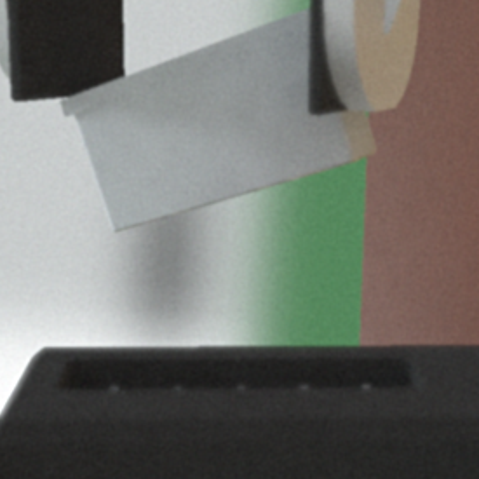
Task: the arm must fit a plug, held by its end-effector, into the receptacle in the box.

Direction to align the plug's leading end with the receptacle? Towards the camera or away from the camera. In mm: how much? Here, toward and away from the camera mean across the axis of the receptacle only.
Towards, 29 mm

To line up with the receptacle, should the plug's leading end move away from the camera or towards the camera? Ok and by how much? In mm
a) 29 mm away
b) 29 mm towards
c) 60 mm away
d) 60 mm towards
b

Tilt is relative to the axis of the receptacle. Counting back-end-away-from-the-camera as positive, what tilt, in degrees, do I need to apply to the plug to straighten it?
-6 degrees

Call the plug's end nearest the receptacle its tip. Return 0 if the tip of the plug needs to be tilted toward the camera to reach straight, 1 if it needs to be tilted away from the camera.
1

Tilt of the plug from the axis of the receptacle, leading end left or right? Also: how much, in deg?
Right, 18 degrees

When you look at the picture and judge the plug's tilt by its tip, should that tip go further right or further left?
The tip should go further left.

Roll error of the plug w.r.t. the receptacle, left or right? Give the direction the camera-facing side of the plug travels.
Left

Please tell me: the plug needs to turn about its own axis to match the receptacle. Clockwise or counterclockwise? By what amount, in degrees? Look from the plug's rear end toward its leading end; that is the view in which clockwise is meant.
Counterclockwise, 26 degrees

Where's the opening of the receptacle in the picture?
x=241, y=373

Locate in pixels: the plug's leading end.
x=241, y=193

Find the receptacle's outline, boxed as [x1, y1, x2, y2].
[54, 357, 426, 390]

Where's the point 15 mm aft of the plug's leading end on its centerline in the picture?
x=202, y=71

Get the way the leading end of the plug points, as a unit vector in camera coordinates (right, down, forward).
[0.30, 0.95, 0.11]

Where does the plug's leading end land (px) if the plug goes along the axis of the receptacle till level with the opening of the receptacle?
x=241, y=298

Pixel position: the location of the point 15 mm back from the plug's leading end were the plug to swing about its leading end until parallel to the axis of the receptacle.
x=241, y=64
